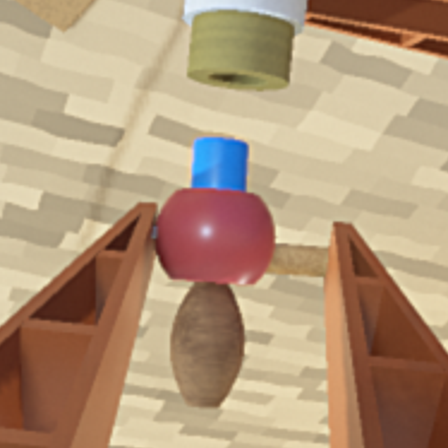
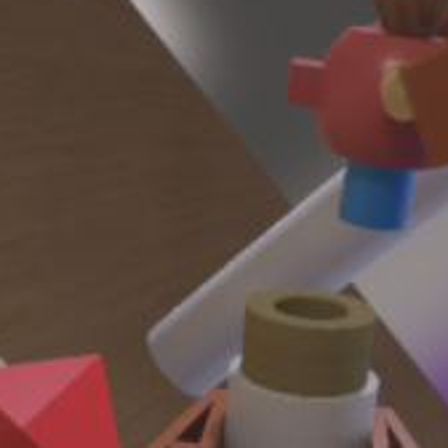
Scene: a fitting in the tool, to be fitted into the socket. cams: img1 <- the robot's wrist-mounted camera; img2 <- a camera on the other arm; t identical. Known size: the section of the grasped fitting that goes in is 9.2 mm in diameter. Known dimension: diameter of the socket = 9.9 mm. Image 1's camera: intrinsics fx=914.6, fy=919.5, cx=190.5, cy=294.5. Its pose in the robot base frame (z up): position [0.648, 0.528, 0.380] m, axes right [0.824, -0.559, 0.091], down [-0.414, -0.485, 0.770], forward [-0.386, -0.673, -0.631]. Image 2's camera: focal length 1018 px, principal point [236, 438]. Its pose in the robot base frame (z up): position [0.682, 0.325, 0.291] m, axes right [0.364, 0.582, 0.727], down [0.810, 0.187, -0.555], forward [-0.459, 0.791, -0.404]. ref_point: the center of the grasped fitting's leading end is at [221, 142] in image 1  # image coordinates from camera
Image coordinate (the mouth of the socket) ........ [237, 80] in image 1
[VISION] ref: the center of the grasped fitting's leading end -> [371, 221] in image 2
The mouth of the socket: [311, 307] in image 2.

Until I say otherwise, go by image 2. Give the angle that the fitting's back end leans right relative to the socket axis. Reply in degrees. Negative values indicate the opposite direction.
3
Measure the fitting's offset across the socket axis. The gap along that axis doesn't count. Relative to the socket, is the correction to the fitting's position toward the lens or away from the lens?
Toward the lens
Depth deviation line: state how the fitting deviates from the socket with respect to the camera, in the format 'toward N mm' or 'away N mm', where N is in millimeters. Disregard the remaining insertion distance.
away 3.0 mm
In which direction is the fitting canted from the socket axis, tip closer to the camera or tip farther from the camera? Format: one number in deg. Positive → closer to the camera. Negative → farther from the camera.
-1
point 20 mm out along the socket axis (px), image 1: [225, 197]
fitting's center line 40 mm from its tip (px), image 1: [204, 386]
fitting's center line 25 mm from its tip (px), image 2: [410, 18]
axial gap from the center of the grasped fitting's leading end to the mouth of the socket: 1.16 cm
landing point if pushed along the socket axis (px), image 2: [360, 306]
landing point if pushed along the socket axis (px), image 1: [229, 71]
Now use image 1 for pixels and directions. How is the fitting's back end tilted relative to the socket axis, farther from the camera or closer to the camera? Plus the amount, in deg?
closer, 3 degrees
